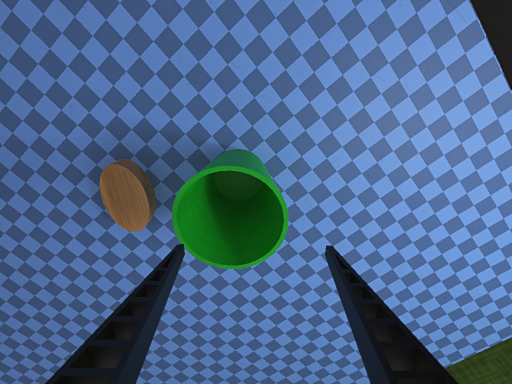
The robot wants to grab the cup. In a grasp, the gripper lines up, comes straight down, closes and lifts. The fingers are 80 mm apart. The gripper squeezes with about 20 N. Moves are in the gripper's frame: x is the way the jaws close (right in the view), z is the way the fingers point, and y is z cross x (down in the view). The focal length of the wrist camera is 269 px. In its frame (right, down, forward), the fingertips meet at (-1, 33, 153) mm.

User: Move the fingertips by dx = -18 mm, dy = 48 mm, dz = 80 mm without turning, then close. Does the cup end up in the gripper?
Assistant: No.

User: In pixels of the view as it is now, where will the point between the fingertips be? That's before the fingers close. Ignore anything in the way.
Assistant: (235, 243)

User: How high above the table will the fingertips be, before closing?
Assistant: 67 mm

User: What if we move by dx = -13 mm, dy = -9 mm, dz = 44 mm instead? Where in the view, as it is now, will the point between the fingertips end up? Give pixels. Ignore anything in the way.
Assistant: (236, 202)

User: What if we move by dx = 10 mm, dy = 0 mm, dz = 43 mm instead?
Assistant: (268, 214)

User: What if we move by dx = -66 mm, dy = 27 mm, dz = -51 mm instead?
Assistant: (98, 372)

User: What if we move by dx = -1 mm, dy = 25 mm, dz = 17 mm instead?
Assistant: (253, 266)
